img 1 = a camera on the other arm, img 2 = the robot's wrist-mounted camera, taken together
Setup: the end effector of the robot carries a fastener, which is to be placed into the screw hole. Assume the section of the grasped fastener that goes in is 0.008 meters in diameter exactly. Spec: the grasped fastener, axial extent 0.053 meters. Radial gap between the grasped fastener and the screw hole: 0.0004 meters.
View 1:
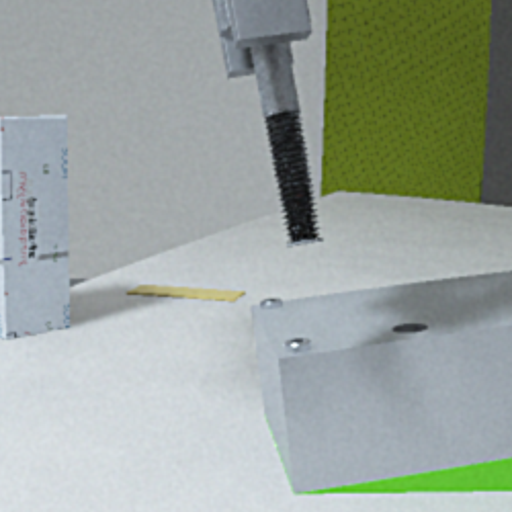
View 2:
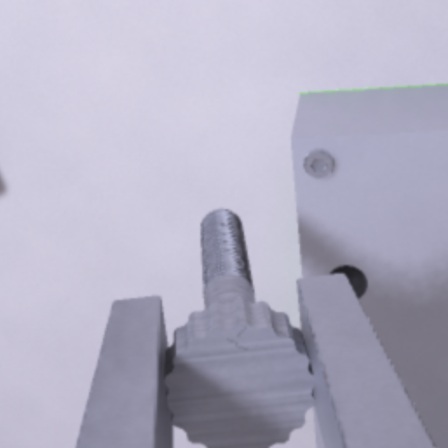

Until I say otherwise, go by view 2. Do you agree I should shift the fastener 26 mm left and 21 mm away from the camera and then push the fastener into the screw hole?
No. That move goes the wrong way. Tilt the fastener's back end 10.3° left and 3.5° away from the camera, pivoting on its tip. Shift the fastener 26 mm right and 21 mm away from the camera. Then slide it straight in.
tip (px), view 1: [305, 244]
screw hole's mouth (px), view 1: [409, 328]
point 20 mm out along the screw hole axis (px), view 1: [402, 246]
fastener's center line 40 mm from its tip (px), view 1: [271, 57]
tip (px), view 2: [221, 227]
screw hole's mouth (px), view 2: [346, 283]
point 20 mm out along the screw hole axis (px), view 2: [346, 332]
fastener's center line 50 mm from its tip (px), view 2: [238, 376]
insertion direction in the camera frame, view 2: [0.15, -0.32, 0.93]
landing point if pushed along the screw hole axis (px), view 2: [239, 174]
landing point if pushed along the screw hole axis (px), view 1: [319, 367]
